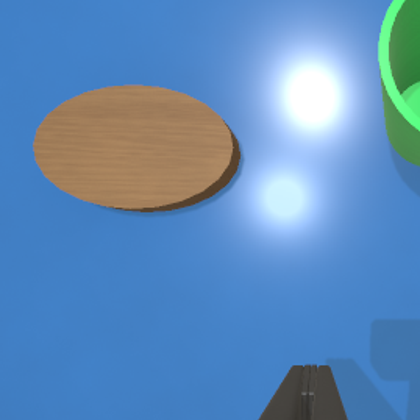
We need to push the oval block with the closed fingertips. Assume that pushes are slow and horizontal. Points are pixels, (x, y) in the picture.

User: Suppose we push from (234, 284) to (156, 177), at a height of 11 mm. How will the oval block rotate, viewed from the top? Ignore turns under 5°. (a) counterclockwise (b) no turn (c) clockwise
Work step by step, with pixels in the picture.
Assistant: In the picture, it goes mostly up.
The center of mass is at (140, 150).
The push's line passes through the center of mass.
Pushing up, through the center of mass, slides it with almost no turn.
Answer: b
